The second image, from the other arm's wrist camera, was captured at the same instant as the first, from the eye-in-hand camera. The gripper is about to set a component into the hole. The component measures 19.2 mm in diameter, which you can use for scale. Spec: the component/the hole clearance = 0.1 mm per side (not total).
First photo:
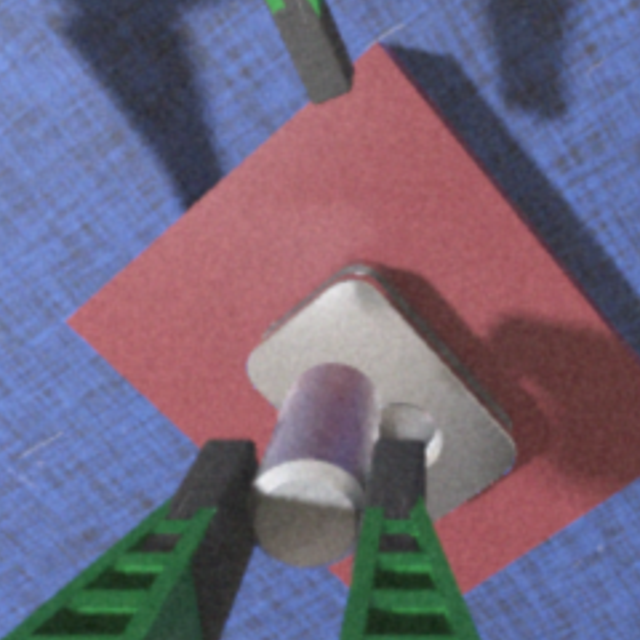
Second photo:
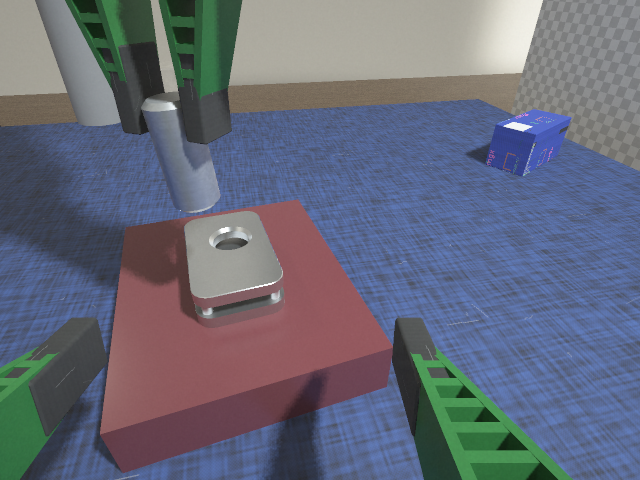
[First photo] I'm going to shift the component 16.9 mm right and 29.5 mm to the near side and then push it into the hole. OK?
No. That move goes the wrong way. Tilt the component's rear end 3° left and 3° to the far side, pivoting on its tip. Shift the component 16.9 mm right and 29.5 mm to the far side. Then push it straight in.
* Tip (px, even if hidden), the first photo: (334, 402)
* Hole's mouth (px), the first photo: (399, 439)
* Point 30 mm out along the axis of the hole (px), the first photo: (390, 505)
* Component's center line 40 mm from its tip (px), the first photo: (308, 512)
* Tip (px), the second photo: (198, 203)
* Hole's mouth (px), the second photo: (230, 237)
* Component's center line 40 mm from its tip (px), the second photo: (170, 105)
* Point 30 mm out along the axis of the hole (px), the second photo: (223, 188)
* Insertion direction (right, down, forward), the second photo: [-0.01, 0.83, 0.56]
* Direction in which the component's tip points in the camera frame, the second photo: [0.06, 0.81, 0.58]
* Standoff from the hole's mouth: 40.3 mm
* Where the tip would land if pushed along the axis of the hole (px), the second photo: (212, 277)
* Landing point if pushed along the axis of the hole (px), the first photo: (359, 330)
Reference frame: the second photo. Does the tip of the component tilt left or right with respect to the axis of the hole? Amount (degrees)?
Right, 4°
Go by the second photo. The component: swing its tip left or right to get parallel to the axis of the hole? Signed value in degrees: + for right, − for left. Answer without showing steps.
-4
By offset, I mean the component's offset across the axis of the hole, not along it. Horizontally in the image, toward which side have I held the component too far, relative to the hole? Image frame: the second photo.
The left.
